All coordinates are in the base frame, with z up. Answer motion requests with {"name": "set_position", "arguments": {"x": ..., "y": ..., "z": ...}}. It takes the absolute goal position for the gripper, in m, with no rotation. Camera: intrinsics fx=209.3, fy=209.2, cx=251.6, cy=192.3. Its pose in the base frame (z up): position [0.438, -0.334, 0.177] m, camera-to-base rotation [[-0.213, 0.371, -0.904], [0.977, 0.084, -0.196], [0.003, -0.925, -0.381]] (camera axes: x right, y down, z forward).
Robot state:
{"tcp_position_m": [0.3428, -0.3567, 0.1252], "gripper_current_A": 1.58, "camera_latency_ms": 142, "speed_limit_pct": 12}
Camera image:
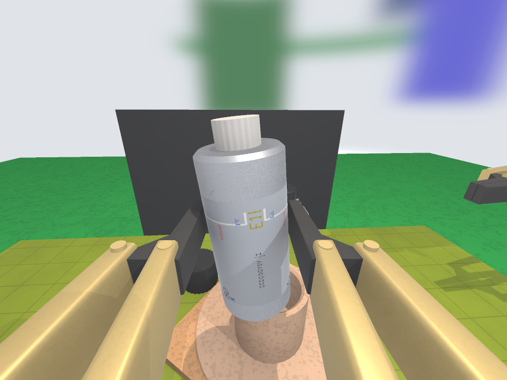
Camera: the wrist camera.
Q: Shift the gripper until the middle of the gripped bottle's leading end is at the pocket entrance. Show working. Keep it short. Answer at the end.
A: Now at [0.3428, -0.3567, 0.1252]
Move by [-0.0238, 0.0062, -0.0159]
x: 0.3428 - 0.0238 = 0.3190
y: -0.3567 + 0.0062 = -0.3505
z: 0.1252 - 0.0159 = 0.1093
=> {"name": "set_position", "arguments": {"x": 0.3190, "y": -0.3505, "z": 0.1093}}
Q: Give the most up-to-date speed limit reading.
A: 12%
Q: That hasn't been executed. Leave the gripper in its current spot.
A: {"name": "set_position", "arguments": {"x": 0.3428, "y": -0.3567, "z": 0.1252}}
